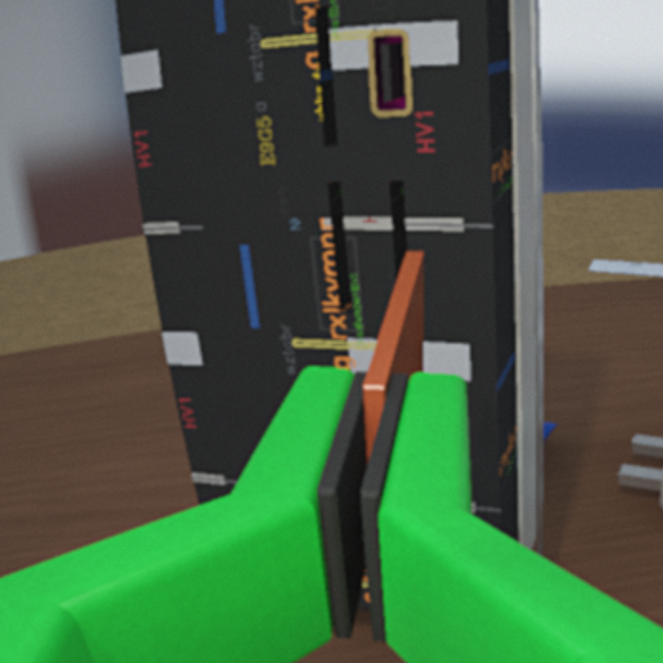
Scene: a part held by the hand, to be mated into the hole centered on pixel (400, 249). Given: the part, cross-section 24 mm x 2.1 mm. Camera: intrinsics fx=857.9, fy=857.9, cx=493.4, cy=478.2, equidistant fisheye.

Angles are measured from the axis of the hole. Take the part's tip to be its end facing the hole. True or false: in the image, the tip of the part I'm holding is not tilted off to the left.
False
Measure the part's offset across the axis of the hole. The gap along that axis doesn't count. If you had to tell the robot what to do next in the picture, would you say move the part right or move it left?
I'd say move it left.
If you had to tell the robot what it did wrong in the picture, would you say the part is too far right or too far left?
I'd say it's too far right.
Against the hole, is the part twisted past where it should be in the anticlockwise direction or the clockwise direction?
clockwise
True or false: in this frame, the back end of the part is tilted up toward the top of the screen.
False
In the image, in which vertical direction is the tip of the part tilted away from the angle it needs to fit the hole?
Up
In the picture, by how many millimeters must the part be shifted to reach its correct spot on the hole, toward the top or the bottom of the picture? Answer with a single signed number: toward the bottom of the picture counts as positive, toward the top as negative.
-1.4 mm
